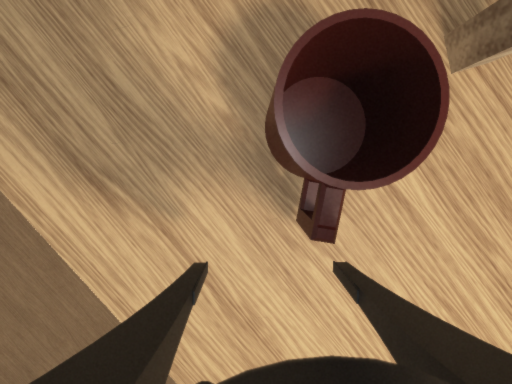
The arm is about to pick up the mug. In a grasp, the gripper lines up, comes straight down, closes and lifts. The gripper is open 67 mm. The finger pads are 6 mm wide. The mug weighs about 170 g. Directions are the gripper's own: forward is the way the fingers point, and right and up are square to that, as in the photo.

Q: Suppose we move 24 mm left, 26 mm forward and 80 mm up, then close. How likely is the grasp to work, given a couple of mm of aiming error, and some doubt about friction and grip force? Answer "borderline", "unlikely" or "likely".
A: likely

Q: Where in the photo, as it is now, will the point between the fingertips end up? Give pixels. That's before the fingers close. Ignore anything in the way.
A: (228, 121)

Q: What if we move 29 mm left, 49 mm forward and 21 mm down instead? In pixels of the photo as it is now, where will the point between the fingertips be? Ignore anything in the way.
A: (226, 268)

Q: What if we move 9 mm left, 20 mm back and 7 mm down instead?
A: (253, 297)
